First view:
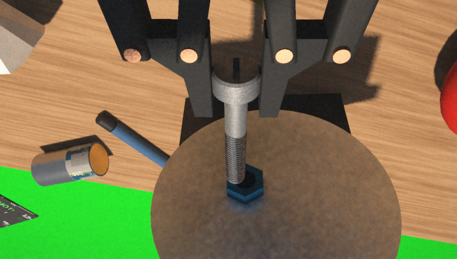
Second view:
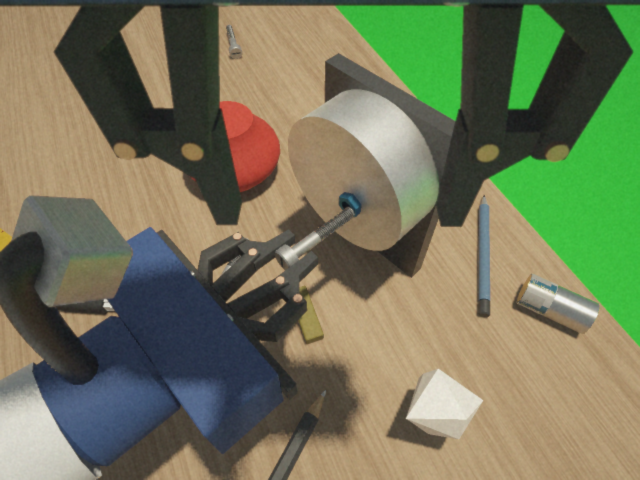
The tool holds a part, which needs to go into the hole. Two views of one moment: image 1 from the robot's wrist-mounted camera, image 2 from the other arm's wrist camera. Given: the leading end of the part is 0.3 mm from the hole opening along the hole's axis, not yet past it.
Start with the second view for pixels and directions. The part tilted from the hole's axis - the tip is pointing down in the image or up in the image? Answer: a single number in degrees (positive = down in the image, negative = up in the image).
+3

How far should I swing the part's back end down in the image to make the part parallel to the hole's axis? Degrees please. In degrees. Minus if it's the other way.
+3

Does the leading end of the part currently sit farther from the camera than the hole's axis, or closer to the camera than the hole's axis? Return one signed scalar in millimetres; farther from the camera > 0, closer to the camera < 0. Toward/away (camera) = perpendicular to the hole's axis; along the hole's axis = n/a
0

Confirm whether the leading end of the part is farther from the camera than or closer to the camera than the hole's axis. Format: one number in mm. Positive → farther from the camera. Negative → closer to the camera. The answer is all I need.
0

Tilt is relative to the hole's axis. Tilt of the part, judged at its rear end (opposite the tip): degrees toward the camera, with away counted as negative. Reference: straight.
-2°

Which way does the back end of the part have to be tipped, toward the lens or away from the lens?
Toward the lens

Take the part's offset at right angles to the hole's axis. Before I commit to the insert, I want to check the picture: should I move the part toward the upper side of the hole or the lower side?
Move it toward the upper side in the picture.

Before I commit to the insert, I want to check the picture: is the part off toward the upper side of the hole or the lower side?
It's off toward the lower side in the picture.

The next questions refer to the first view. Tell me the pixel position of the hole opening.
(244, 179)

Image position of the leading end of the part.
(235, 176)

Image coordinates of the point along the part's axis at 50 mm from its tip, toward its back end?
(236, 84)

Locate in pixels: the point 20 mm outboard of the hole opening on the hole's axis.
(243, 148)

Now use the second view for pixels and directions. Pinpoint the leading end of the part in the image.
(350, 212)

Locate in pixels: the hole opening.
(346, 207)

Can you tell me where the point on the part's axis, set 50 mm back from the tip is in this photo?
(290, 256)

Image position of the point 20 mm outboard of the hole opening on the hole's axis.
(324, 224)

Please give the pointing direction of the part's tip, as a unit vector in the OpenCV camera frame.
[0.74, -0.55, 0.40]

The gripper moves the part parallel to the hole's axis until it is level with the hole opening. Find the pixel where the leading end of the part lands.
(350, 211)

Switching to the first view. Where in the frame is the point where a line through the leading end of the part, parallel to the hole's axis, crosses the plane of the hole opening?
(235, 176)
